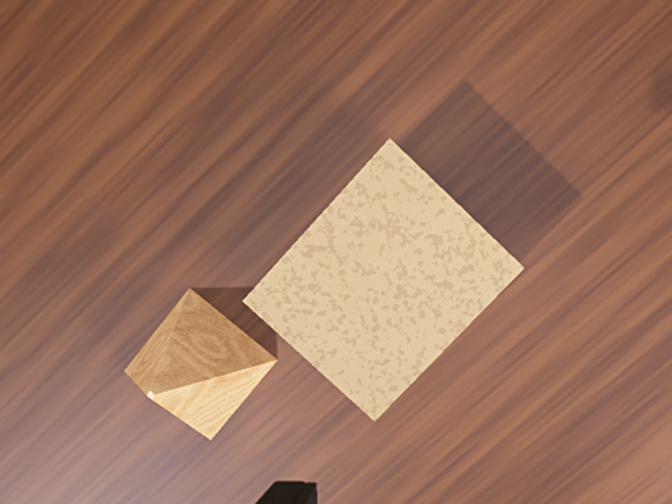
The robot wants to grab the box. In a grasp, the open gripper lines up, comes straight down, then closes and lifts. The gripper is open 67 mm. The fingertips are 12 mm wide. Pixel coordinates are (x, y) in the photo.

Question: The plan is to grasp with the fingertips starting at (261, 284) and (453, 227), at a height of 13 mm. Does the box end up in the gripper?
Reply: No
